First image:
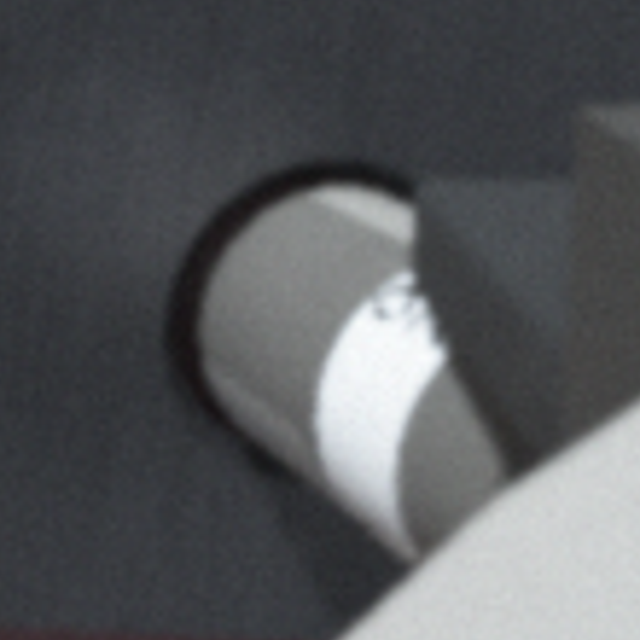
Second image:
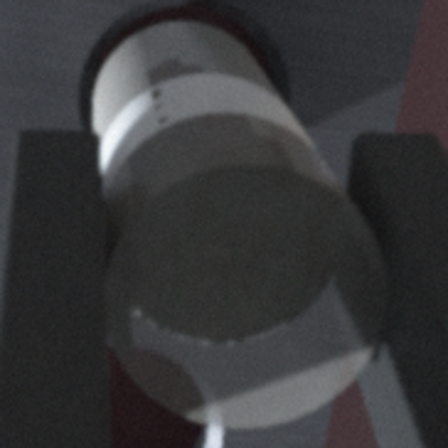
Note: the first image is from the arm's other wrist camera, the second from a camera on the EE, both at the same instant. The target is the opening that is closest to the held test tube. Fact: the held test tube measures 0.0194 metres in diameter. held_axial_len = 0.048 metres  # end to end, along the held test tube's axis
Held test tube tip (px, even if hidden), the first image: (325, 319)
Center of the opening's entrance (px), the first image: (322, 323)
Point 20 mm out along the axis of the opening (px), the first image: (433, 394)
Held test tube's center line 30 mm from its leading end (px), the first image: (504, 432)
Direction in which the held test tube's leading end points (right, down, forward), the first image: [-0.23, -0.27, 0.94]
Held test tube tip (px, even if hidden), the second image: (179, 104)
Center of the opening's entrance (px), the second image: (184, 99)
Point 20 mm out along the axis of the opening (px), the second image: (204, 156)
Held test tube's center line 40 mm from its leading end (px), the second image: (229, 251)
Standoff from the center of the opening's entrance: 1.2 mm
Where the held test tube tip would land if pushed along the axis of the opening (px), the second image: (178, 101)
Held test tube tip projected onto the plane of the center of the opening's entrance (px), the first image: (319, 315)
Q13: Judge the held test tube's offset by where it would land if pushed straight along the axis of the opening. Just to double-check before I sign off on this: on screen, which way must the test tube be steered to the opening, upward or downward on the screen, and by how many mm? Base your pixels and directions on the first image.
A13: Downward, 0.6 mm
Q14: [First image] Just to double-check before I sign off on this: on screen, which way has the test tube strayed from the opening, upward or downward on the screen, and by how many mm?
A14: Upward, 0.6 mm
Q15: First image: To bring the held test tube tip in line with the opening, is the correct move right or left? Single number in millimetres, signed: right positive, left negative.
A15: 0.2
